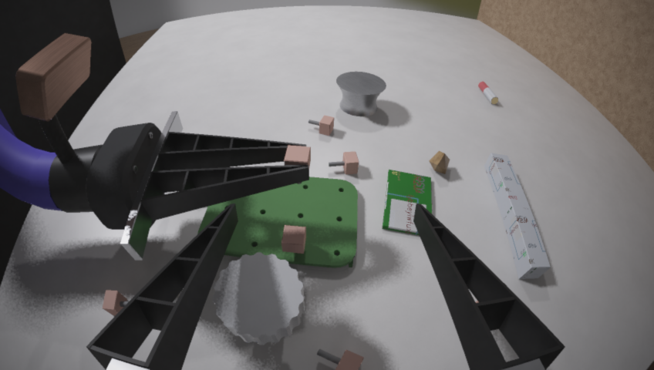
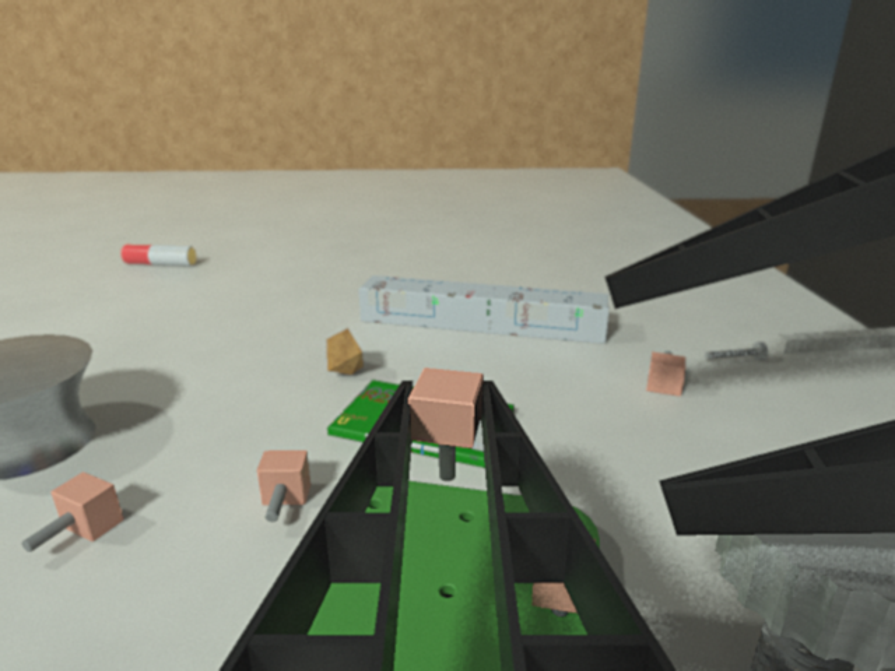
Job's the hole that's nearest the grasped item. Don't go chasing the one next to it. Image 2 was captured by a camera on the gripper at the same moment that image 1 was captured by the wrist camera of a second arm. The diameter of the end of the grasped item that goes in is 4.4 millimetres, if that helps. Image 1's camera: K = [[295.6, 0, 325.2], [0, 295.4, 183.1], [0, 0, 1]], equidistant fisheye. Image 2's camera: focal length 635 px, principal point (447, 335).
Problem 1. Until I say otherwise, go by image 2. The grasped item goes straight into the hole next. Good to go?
Yes. It's lined up and straight, so push it straight in.
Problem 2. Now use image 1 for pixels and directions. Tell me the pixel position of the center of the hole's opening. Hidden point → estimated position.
(300, 215)
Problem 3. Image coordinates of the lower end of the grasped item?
(299, 182)
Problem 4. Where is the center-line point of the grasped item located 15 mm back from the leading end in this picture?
(298, 167)
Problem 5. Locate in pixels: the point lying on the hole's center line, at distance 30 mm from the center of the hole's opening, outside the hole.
(299, 191)
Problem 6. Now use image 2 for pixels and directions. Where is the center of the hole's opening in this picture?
(447, 590)
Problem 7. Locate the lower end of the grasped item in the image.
(447, 477)
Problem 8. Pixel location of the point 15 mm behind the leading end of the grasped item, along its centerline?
(447, 428)
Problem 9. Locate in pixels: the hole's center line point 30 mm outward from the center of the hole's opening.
(447, 506)
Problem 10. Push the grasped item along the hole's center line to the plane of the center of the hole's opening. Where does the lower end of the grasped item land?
(447, 590)
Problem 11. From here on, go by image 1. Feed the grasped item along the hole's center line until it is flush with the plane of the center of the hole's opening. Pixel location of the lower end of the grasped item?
(300, 215)
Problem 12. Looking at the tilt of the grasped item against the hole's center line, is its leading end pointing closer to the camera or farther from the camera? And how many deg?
0°
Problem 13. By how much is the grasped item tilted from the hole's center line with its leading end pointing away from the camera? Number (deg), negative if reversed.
0
